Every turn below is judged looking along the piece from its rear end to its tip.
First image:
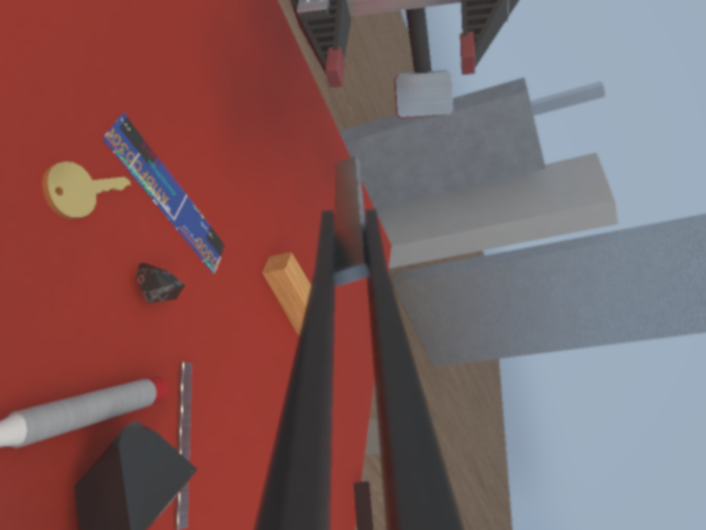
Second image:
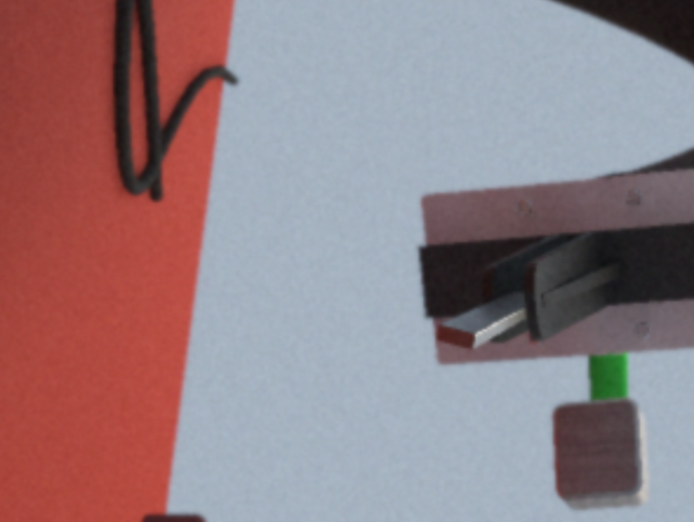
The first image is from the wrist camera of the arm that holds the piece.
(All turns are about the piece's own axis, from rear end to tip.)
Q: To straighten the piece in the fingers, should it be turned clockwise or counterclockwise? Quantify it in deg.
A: clockwise, 18 deg
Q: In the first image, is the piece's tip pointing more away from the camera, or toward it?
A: away
